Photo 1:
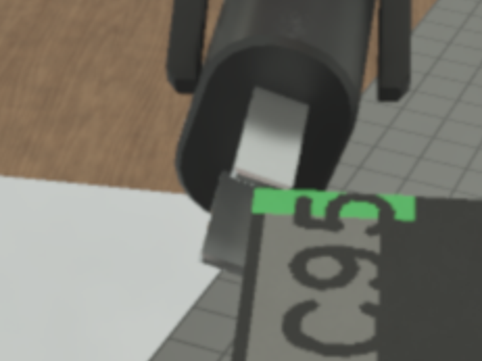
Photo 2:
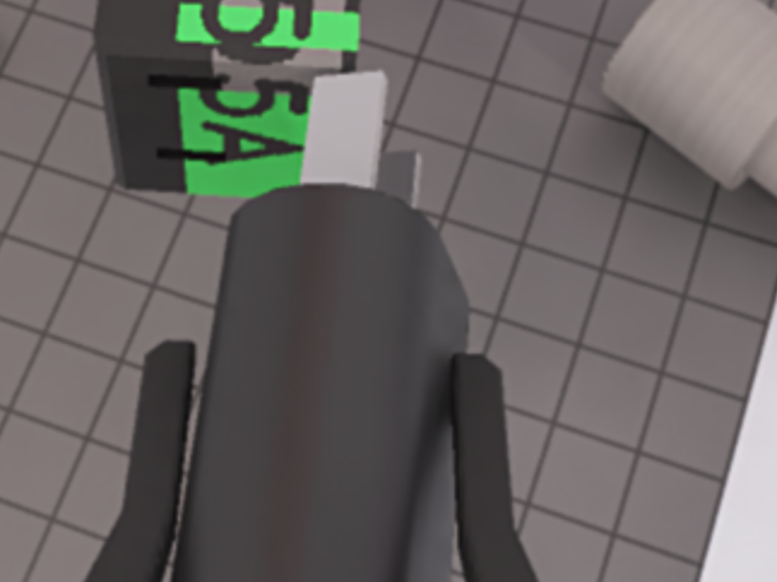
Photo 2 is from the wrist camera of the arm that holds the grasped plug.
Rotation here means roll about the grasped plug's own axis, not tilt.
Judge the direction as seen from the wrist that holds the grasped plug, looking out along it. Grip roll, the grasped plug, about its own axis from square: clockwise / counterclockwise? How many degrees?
Counterclockwise, 18°
